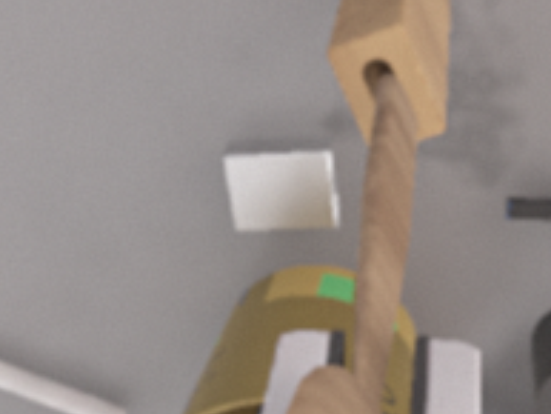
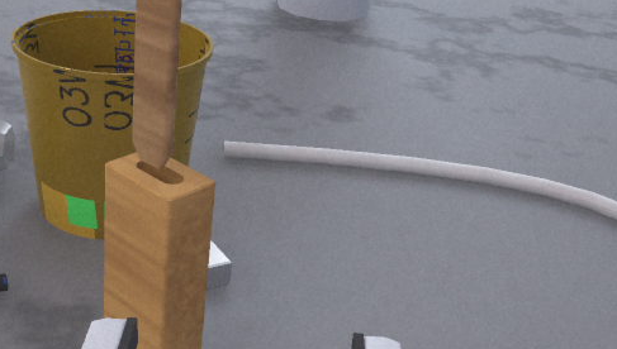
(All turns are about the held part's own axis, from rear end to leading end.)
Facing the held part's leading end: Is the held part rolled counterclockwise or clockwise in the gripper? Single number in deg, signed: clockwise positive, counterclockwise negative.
28

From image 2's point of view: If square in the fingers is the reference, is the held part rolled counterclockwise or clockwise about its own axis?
Counterclockwise

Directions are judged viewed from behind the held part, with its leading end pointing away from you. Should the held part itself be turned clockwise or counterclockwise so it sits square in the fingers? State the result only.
Clockwise

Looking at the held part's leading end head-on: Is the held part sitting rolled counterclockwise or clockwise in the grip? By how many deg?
Clockwise, 28 degrees

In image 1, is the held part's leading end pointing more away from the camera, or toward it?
Away
